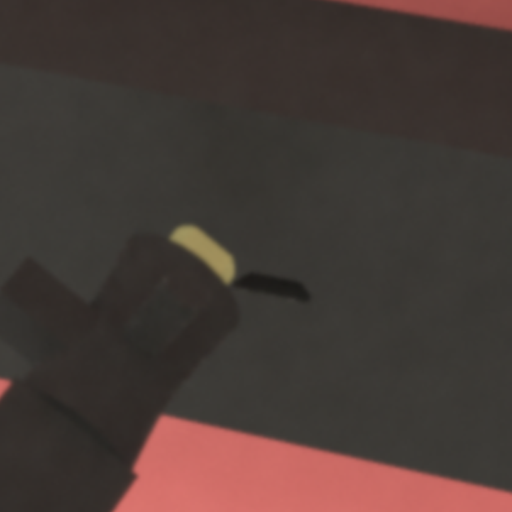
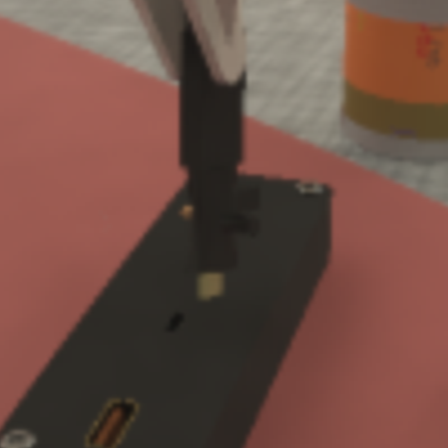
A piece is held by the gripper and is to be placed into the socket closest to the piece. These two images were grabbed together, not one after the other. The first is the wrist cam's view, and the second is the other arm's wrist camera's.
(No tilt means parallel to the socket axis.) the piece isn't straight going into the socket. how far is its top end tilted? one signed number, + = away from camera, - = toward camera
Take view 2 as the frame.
+15°
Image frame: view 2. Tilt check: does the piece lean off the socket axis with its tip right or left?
left
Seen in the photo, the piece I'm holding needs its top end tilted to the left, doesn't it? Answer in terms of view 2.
Yes
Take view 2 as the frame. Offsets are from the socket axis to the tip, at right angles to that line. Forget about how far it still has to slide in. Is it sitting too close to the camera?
No
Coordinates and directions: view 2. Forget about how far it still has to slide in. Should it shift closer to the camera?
Yes
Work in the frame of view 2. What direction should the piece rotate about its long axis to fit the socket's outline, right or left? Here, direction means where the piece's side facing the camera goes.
right
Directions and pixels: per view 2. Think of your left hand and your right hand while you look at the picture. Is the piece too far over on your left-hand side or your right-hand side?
It's too far over on the right-hand side.
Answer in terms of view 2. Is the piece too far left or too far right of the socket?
right
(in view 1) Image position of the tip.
(210, 246)
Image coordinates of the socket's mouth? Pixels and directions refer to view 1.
(273, 286)
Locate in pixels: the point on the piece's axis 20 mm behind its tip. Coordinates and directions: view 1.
(101, 391)
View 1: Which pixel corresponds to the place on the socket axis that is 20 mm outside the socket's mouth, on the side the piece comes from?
(233, 436)
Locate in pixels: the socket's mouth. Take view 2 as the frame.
(175, 322)
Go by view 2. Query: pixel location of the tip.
(212, 294)
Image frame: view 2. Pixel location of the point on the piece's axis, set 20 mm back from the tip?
(212, 196)
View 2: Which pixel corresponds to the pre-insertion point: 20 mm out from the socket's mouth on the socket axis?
(169, 234)
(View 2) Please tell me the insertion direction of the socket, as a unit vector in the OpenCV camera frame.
[-0.03, 0.76, 0.65]
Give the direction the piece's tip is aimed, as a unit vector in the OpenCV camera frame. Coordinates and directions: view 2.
[-0.03, 0.90, 0.44]
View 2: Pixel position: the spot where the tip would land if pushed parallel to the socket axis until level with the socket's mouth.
(213, 310)
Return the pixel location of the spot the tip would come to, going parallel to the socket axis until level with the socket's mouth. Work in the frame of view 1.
(218, 219)
